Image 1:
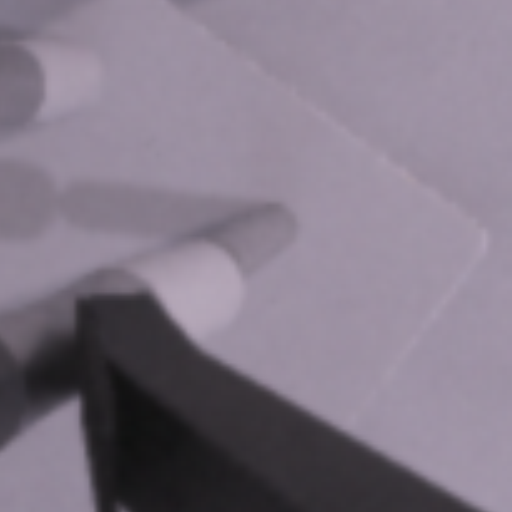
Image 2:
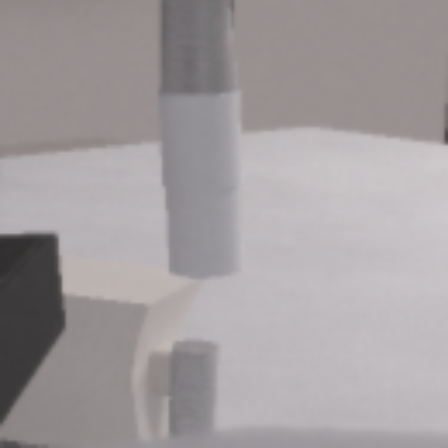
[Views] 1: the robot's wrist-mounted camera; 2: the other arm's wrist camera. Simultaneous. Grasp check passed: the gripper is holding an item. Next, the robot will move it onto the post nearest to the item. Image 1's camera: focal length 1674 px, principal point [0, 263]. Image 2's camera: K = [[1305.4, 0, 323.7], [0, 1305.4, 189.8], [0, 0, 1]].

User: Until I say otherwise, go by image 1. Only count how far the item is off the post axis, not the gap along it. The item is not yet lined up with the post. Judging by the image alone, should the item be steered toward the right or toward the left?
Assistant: Toward the left
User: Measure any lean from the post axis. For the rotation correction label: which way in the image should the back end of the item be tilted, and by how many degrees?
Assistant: Right, 4°
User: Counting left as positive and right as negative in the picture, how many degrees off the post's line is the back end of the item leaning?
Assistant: 4°
